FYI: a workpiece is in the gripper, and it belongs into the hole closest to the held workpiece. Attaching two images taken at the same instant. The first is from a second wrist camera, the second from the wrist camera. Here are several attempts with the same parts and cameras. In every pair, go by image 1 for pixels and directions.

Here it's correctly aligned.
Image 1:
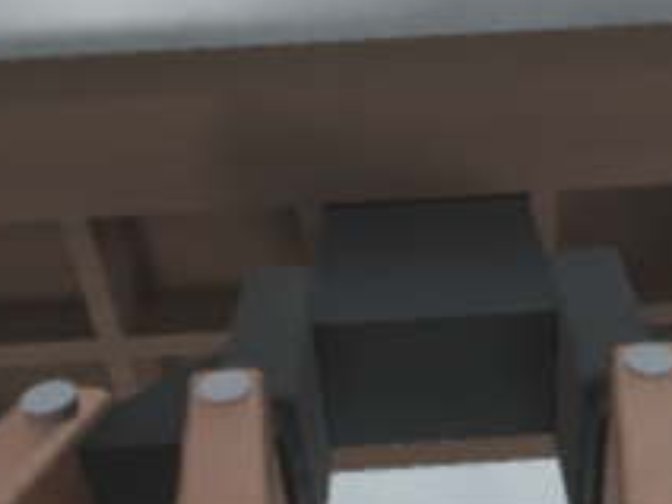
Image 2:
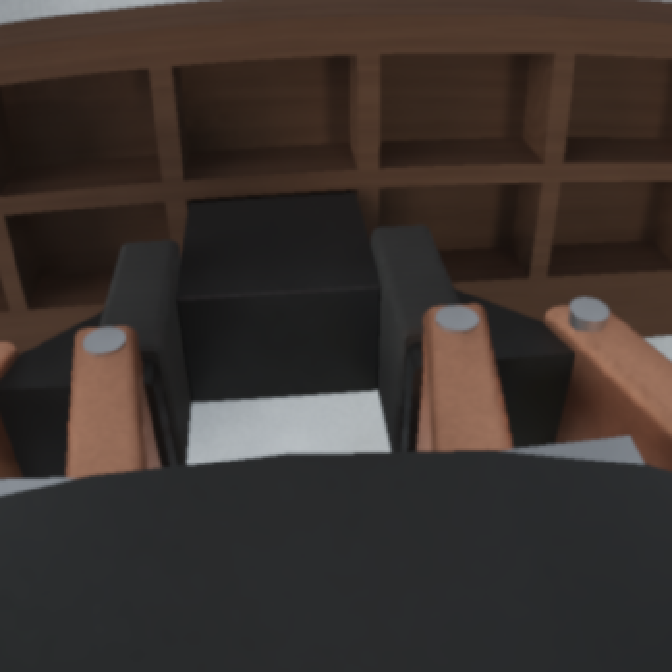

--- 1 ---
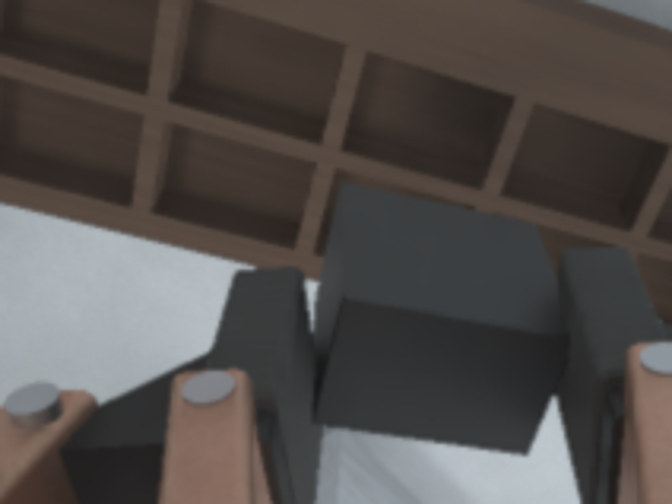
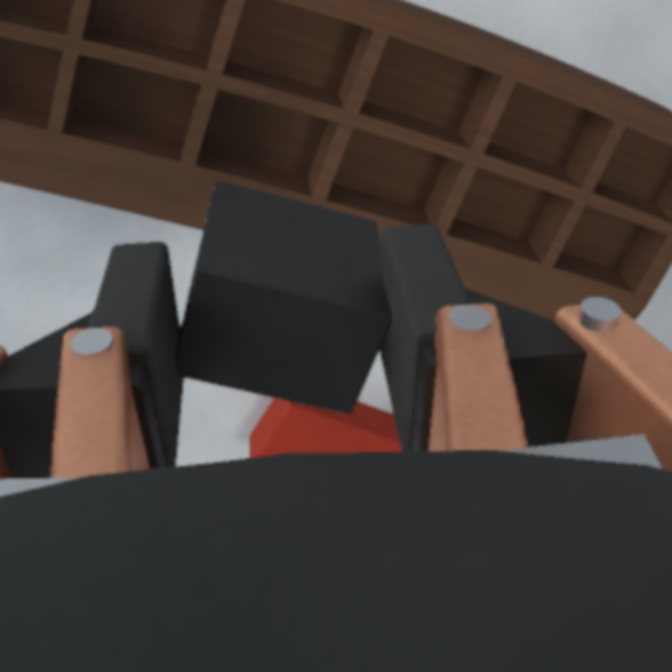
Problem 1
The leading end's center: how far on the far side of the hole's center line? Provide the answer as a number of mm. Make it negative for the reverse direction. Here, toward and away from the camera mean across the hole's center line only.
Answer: +1
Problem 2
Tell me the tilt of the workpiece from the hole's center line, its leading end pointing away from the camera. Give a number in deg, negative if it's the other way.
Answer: -0.9
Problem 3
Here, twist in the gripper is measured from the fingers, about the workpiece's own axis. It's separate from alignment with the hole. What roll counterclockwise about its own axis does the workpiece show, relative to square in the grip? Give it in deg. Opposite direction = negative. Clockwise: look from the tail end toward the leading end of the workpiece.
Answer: -18.2
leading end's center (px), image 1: (423, 260)
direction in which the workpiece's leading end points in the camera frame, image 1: [-0.11, -0.58, 0.81]
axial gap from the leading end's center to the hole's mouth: 46 mm

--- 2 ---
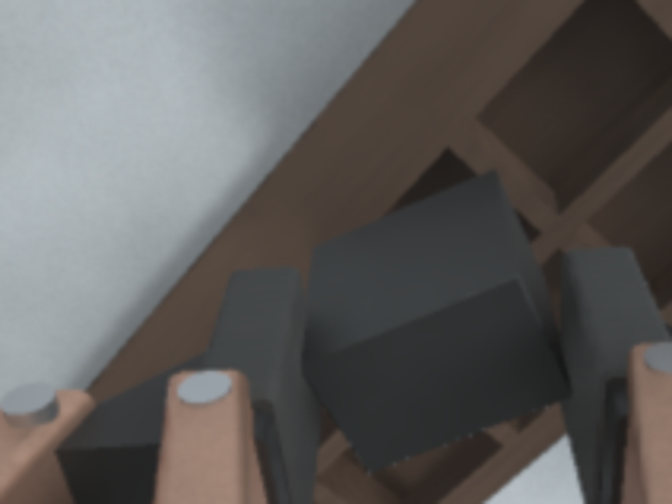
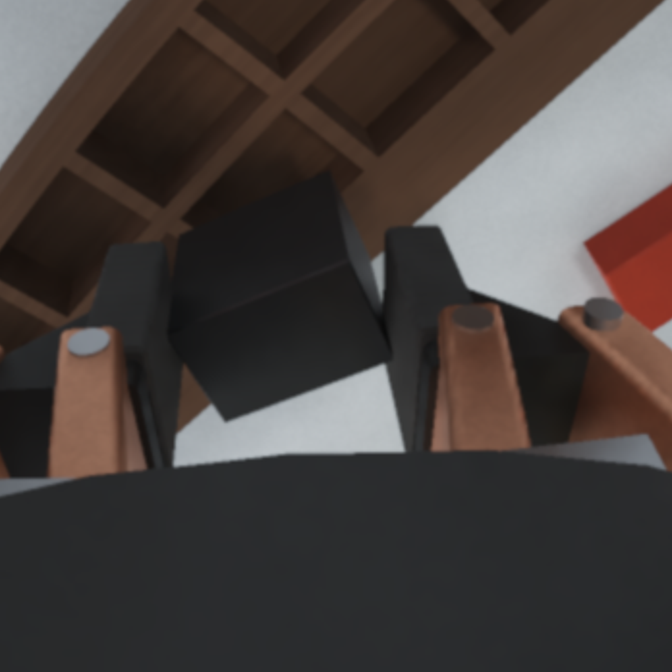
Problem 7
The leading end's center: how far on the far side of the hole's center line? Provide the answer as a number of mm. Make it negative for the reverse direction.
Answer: -3
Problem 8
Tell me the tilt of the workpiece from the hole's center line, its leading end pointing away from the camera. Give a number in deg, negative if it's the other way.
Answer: -5.5
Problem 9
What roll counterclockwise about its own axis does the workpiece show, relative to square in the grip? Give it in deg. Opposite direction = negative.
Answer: +21.6
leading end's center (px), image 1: (431, 261)
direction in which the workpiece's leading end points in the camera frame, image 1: [-0.05, -0.57, 0.82]
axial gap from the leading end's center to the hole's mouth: 10 mm

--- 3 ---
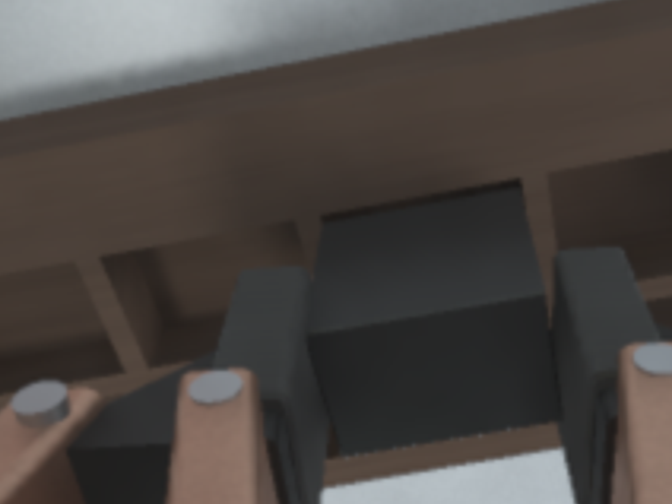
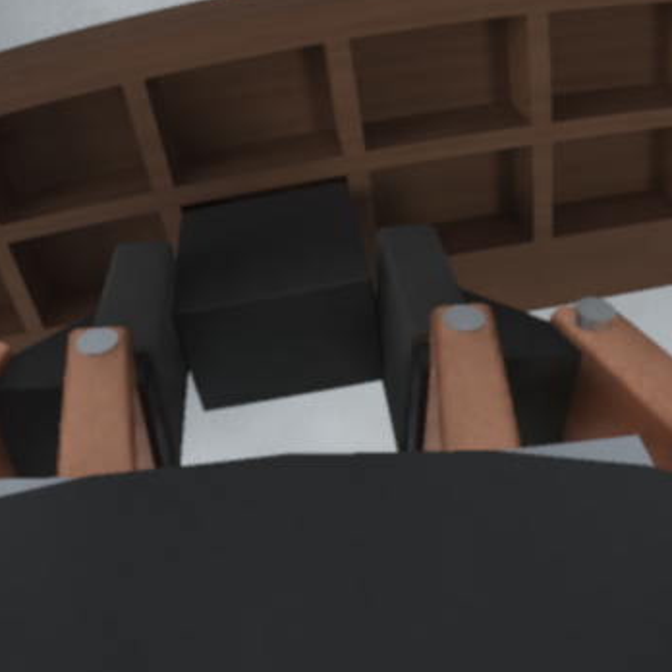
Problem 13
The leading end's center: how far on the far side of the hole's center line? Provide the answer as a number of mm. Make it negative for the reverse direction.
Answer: 0
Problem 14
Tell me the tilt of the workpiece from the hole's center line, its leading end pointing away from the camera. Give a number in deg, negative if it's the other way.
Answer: -0.5
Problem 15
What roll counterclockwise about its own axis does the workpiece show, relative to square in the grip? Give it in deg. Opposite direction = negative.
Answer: +7.8
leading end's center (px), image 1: (433, 264)
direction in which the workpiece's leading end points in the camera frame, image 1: [-0.04, -0.55, 0.83]
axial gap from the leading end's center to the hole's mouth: 1 mm

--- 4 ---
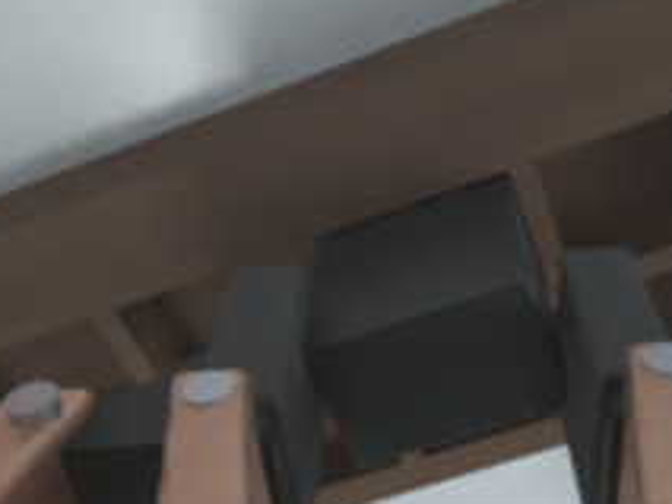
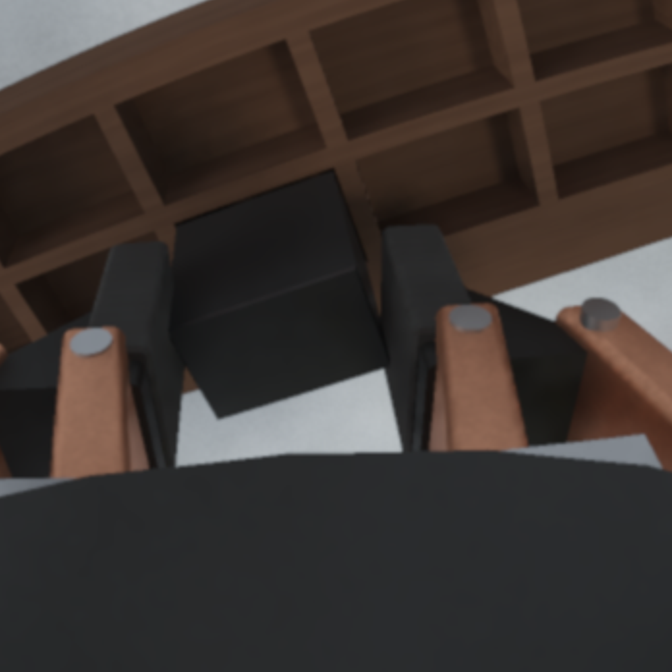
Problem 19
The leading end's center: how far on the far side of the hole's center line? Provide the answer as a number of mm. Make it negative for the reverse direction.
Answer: 0
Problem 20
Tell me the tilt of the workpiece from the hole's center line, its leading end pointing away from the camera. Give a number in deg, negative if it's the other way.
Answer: +0.1
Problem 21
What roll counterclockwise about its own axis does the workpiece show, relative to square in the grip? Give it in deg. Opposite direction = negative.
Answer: +17.4
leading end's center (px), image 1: (434, 264)
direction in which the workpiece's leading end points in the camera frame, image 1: [-0.04, -0.55, 0.84]
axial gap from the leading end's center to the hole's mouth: 0 mm

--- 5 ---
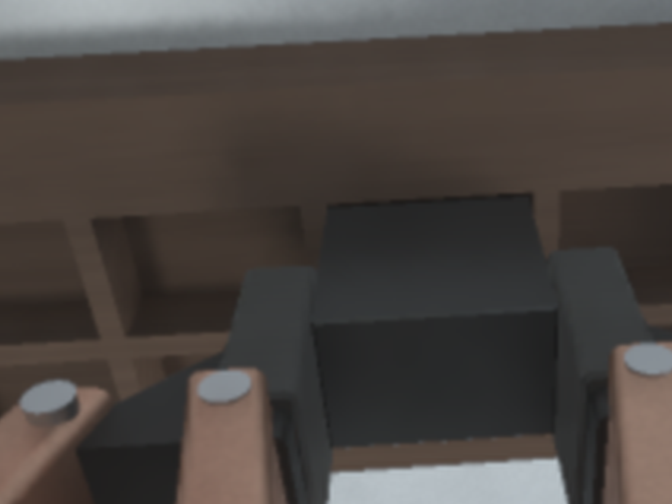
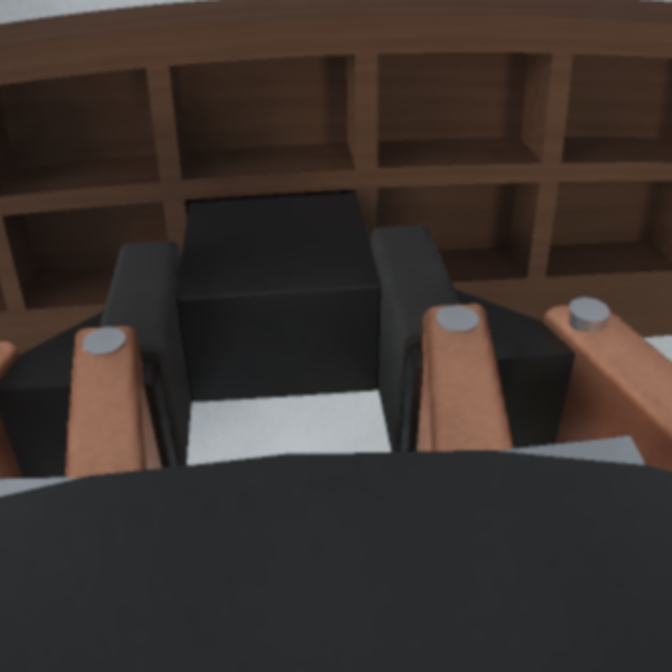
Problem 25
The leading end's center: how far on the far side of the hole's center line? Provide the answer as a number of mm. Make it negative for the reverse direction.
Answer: 0
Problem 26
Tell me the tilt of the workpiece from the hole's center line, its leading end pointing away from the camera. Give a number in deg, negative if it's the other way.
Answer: -0.1
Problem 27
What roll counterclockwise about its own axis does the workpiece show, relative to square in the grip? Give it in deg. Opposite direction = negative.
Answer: 0.0
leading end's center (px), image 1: (431, 261)
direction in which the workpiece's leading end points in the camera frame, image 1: [-0.05, -0.57, 0.82]
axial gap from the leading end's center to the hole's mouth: 0 mm
